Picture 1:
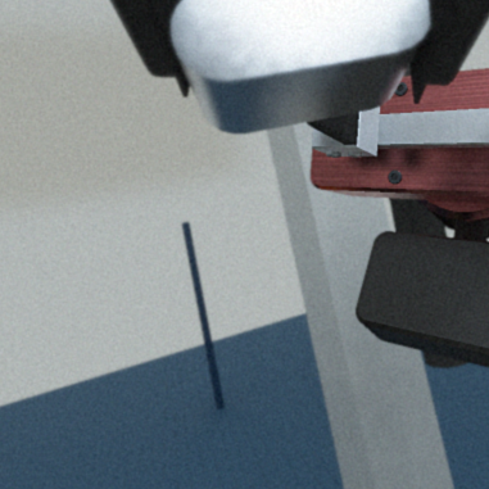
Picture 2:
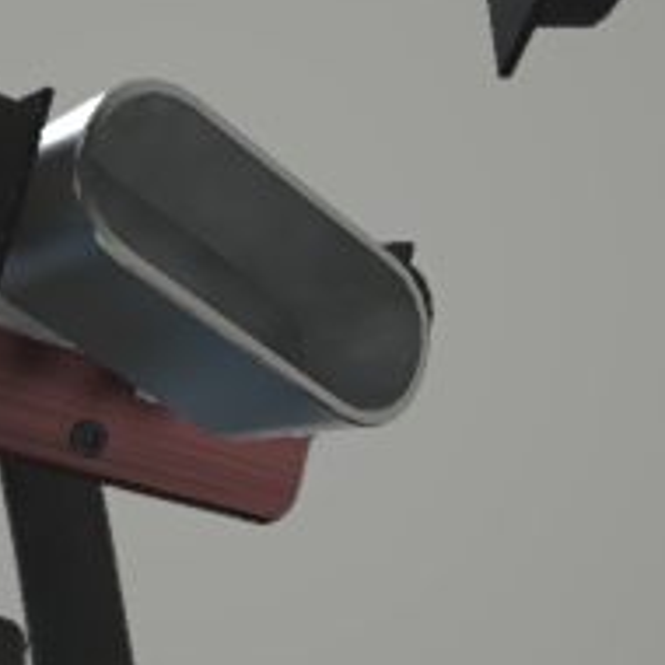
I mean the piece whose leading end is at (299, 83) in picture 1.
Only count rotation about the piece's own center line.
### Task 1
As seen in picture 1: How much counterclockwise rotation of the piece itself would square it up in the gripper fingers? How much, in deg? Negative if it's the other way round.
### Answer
-15
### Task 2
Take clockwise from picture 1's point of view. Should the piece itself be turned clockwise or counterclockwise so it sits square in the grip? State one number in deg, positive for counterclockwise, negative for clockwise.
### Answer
-15
